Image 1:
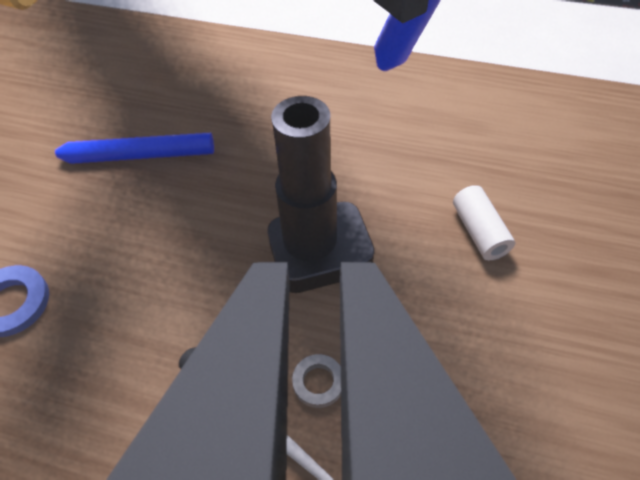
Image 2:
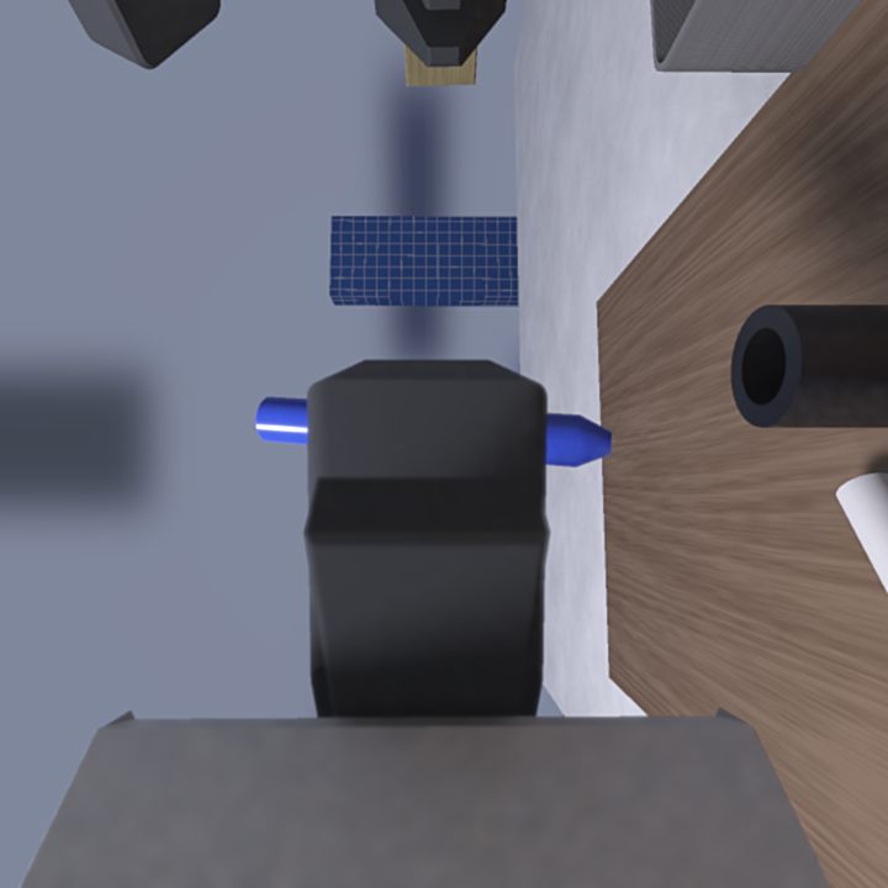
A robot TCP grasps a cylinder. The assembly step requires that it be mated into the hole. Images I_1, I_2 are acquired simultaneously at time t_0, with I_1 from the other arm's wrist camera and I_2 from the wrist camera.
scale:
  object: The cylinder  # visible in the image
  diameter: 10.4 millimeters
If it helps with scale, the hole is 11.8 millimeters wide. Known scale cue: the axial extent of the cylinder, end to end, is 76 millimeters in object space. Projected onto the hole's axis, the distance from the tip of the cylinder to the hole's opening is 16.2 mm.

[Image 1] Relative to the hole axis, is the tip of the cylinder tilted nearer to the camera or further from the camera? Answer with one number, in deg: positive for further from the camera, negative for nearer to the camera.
11

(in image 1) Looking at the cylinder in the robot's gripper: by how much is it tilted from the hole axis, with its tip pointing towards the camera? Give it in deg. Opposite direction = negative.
-11

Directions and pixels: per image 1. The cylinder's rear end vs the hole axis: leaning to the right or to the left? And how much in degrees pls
16° right

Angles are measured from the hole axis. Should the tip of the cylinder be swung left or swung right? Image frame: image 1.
It should be swung right.

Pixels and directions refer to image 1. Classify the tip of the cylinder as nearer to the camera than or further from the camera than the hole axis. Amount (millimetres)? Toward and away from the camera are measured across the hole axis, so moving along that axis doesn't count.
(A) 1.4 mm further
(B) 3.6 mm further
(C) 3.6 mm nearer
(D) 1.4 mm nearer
B

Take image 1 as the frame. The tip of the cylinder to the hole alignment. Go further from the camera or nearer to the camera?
Nearer
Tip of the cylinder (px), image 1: (383, 65)
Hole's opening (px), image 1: (300, 115)
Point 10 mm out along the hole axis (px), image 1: (299, 90)
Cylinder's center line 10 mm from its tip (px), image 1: (396, 41)
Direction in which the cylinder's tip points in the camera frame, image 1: [-0.25, 0.38, 0.89]
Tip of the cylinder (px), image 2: (611, 443)
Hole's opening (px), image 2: (762, 366)
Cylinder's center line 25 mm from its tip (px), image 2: (483, 434)
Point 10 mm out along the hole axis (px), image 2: (697, 366)
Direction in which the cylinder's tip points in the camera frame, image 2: [0.95, 0.07, -0.31]
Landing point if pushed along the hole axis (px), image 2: (695, 443)
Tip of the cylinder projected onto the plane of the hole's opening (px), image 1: (379, 107)
